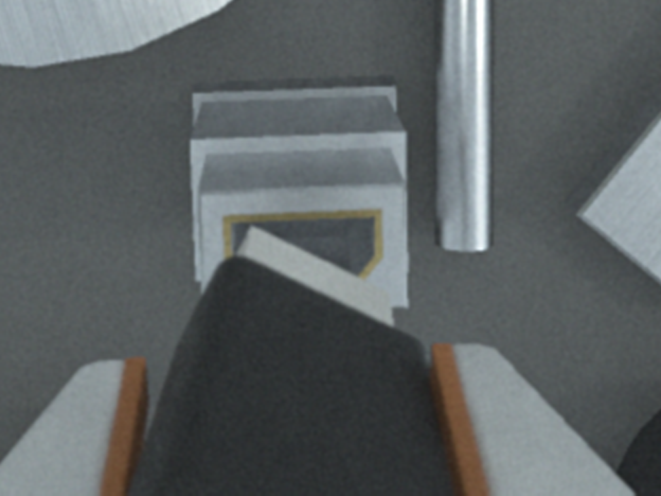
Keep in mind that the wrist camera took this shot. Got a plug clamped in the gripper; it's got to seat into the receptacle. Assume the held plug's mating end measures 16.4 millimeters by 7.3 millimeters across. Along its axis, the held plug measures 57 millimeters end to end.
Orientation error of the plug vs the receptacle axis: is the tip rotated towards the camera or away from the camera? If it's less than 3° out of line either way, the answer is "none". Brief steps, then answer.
Tip at (305, 287)
30 mm back along its center line: (295, 441)
If it were straight, that would be at (316, 438)
The difference has a component of 0.5 px away from the camera
At about 11.98 px/mm, that's 0.5 / 11.98 = 0.0 mm
Its back end leans asin(0.0 / 30) = 0° that way
=> none
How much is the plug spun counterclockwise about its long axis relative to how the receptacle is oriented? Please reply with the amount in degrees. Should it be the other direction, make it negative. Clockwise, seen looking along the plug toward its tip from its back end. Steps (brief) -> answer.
Across its tip, its midline runs from (236, 254) to (373, 320)
Matched to the receptacle, that would run from (228, 289) to (381, 286)
So it's rolled about 28° clockwise
=> -28
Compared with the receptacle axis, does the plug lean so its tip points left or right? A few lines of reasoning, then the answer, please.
Tip at (305, 287)
30 mm back along its center line: (295, 441)
If it were straight, that would be at (316, 438)
The difference has a component of 21.4 px left
At about 12.71 px/mm, that's 21.4 / 12.71 = 1.7 mm
Its back end leans asin(1.7 / 30) = 3° that way, so its tip points right
=> right
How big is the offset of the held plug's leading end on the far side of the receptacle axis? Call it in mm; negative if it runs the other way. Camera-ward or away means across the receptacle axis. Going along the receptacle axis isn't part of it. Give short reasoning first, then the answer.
Tip at (305, 287), receptacle at (303, 251)
Gap along the axis ≈ 11.2 mm
Pushed straight in, it lands at (302, 249)
Its miss has a component of 1.7 px towards the camera
Scale that way ≈ 8.21 px/mm
Offset = 1.7 / 8.21 = 0.2 mm
=> -0.2
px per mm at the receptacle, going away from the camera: 8.2
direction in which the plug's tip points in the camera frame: [0.01, -0.12, 0.99]
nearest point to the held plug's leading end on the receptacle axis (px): (306, 289)
